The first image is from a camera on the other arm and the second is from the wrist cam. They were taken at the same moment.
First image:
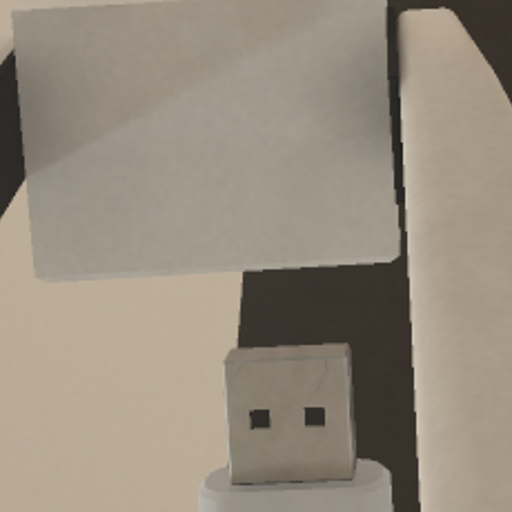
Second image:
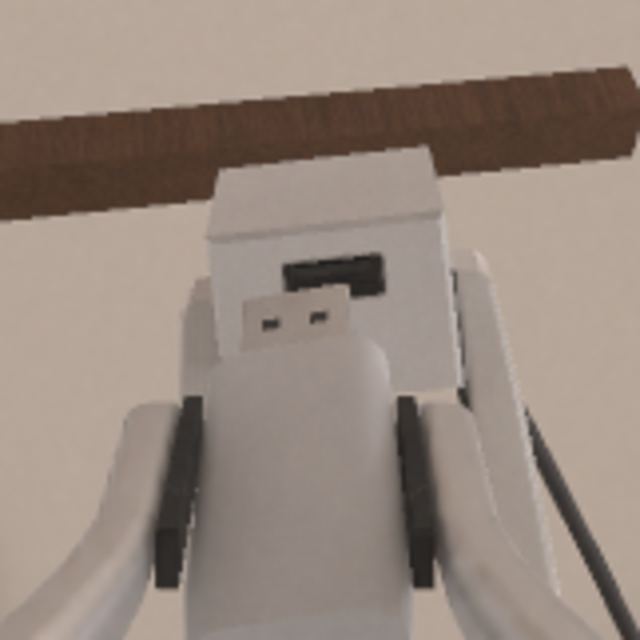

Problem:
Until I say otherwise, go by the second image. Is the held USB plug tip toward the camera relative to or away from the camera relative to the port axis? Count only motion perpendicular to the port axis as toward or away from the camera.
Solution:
toward

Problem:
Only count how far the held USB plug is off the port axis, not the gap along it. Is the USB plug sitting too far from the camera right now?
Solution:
No

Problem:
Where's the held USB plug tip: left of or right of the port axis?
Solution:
left

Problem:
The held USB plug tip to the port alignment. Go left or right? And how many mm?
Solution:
right, 4.2 mm

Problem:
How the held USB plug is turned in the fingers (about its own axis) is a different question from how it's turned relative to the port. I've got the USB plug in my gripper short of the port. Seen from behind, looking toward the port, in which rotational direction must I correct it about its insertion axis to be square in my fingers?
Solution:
Clockwise

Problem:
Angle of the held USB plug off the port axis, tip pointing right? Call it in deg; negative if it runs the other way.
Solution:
-1

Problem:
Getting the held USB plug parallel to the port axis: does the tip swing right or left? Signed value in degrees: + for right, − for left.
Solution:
+1

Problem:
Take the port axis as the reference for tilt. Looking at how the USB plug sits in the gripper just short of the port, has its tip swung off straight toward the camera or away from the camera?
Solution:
Its tip has swung 7° toward the camera.
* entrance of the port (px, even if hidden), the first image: (232, 216)
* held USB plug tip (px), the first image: (286, 351)
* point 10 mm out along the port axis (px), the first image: (239, 320)
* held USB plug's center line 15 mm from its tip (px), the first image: (296, 506)
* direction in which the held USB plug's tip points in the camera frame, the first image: [-0.06, -1.00, 0.00]
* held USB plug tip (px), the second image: (298, 308)
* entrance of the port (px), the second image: (334, 279)
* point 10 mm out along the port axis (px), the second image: (335, 318)
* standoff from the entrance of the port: 15.1 mm
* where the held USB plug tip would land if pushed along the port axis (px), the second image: (300, 249)
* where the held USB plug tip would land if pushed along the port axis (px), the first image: (276, 200)

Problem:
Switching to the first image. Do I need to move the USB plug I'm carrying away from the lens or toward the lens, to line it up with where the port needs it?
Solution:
I need to move it toward the lens.

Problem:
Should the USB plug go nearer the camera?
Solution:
Yes
